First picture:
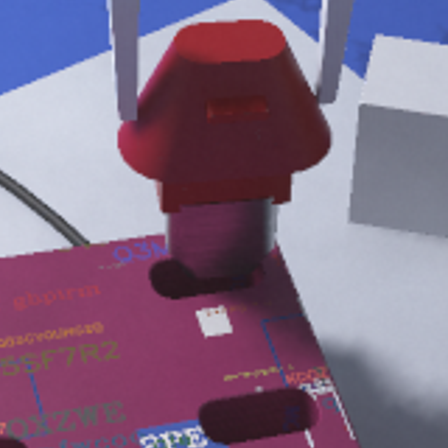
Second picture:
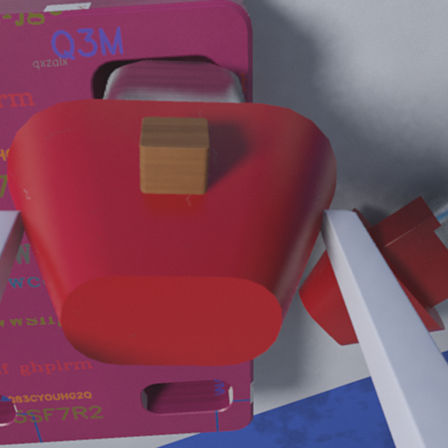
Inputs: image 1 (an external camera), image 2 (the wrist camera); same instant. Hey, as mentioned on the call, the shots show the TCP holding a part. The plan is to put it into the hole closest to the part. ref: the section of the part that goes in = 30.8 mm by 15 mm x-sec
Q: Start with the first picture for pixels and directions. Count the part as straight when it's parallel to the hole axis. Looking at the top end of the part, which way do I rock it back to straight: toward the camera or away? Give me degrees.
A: Away from the camera, 2°
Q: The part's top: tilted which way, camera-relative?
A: Toward the camera.
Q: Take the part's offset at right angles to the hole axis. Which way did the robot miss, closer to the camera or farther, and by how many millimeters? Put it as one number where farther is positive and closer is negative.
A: +3.5 mm
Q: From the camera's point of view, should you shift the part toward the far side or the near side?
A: The near side
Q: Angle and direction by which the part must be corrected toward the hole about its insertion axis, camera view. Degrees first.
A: 5° counterclockwise
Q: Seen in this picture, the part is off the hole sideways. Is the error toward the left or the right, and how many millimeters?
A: Toward the right, 3.4 mm
